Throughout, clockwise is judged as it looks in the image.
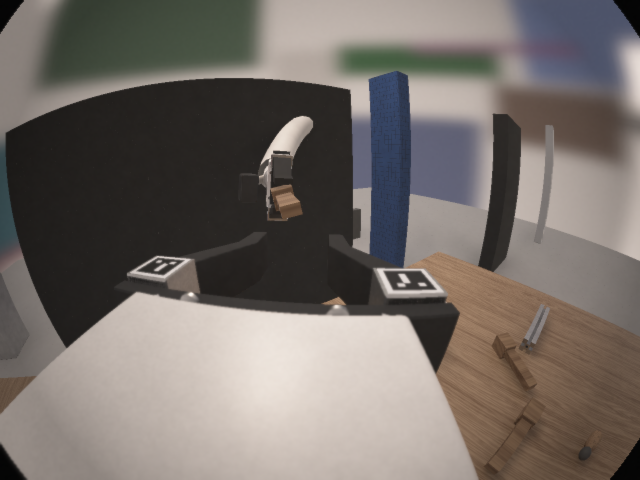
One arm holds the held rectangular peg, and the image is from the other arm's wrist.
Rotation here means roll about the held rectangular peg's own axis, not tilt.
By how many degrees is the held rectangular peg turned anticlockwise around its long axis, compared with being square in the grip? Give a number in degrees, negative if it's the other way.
17

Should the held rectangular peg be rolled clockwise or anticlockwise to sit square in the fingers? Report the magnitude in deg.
17° clockwise

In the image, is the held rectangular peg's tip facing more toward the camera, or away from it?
toward
